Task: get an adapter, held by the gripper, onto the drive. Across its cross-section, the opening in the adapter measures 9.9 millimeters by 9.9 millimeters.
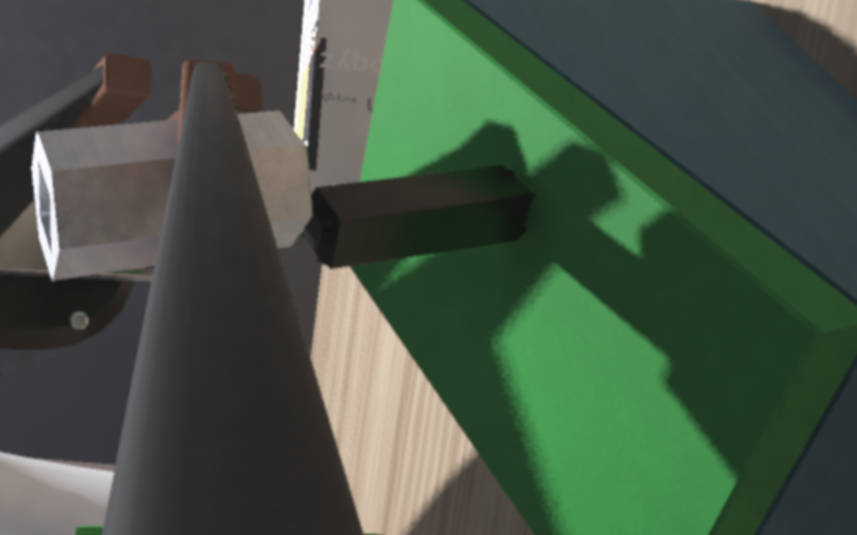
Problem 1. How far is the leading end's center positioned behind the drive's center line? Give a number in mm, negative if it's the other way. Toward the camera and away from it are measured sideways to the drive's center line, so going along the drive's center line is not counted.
-0.8

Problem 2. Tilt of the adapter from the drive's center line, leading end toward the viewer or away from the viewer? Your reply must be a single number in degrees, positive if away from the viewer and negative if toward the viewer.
0

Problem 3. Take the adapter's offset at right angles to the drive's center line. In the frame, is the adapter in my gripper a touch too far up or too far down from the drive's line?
up

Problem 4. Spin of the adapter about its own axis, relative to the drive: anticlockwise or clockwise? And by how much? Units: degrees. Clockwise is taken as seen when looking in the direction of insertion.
anticlockwise, 1°

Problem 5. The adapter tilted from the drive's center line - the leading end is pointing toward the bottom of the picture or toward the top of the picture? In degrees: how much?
0°
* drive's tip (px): [312, 229]
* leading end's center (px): [286, 178]
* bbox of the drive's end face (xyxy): [299, 194, 326, 265]
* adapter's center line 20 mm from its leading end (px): [157, 193]
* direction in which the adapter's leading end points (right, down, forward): [0.93, -0.10, 0.35]
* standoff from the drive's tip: 3.4 mm
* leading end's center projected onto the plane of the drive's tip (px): [307, 176]
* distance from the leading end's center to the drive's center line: 8.1 mm
